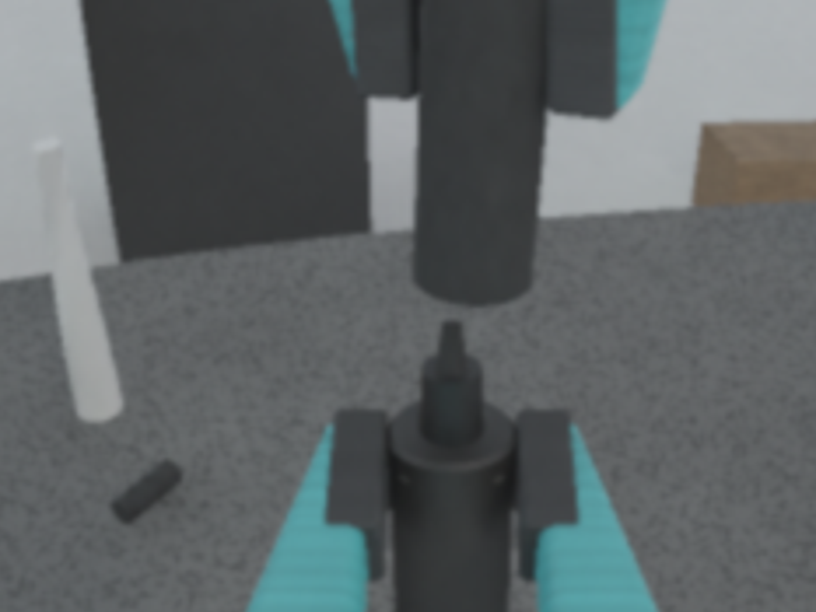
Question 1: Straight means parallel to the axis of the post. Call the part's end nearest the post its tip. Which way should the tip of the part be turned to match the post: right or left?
Right
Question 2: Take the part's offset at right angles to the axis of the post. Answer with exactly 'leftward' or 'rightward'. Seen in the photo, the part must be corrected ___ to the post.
leftward
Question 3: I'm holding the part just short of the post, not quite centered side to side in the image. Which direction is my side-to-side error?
Rightward.
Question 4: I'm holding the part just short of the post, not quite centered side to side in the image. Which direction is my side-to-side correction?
Leftward.
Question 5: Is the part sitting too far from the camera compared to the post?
No
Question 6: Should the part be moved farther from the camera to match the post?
Yes
